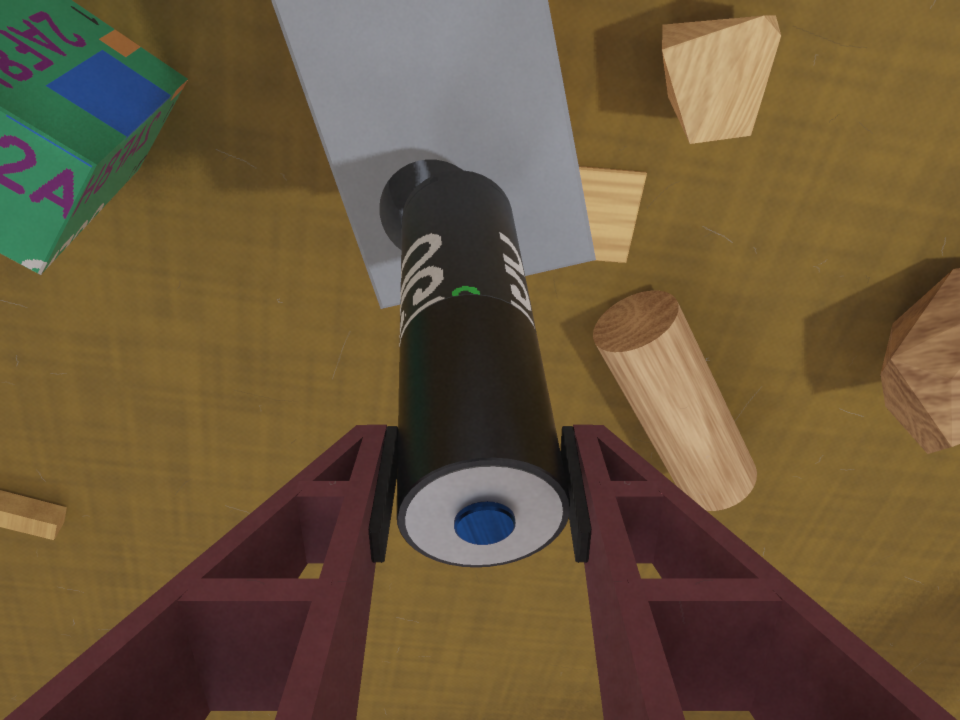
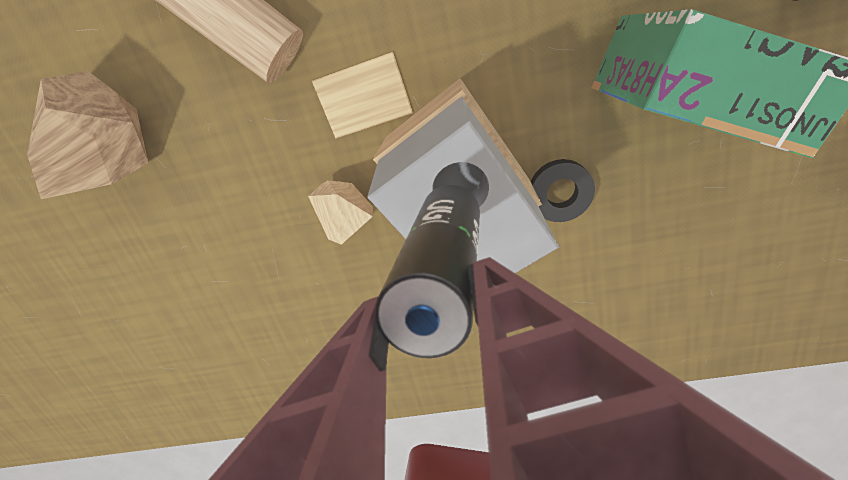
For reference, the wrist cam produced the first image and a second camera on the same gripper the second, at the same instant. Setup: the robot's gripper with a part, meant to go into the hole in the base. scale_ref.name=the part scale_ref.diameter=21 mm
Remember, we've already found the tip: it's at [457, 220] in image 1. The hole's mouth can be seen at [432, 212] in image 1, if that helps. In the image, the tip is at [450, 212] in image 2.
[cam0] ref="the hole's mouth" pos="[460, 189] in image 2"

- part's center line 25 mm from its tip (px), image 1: [464, 297]
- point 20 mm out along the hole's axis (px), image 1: [426, 249]
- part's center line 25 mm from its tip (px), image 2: [444, 238]
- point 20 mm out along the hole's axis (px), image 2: [464, 212]
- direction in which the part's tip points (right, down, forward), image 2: [0.13, -0.39, 0.91]
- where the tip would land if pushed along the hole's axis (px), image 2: [449, 199]
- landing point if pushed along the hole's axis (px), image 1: [458, 200]

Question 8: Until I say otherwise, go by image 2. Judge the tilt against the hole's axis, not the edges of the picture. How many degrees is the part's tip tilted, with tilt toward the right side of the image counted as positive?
6°

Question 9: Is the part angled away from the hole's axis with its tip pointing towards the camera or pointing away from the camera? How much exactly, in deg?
9 degrees away

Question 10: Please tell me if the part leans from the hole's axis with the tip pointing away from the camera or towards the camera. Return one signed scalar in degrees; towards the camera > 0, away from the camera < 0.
-9

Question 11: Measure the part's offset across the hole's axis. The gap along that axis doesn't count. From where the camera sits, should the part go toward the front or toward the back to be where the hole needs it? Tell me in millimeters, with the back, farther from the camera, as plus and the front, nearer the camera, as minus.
-4 mm

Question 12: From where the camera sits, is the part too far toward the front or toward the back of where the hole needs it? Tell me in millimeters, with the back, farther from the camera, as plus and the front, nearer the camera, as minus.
+4 mm

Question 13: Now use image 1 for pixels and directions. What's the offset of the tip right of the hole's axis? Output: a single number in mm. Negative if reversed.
5

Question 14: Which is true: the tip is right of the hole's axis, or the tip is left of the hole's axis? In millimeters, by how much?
5 mm right
